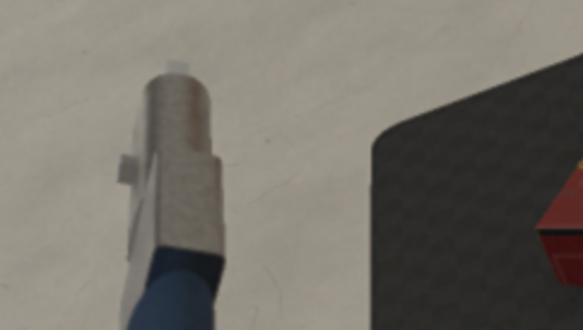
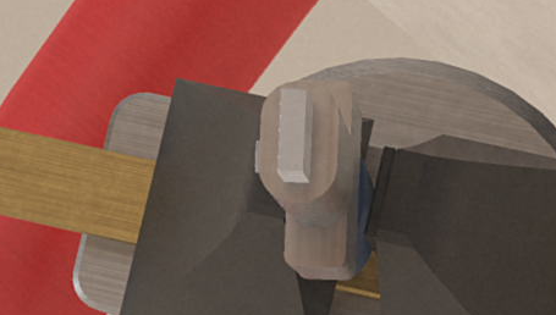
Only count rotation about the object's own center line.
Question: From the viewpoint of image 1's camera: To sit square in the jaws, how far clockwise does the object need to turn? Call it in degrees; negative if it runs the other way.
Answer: -10.6
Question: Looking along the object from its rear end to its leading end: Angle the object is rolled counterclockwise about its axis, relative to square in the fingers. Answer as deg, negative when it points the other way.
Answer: -10.6
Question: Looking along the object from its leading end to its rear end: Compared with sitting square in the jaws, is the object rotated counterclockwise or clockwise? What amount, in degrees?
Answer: Counterclockwise, 10.6°
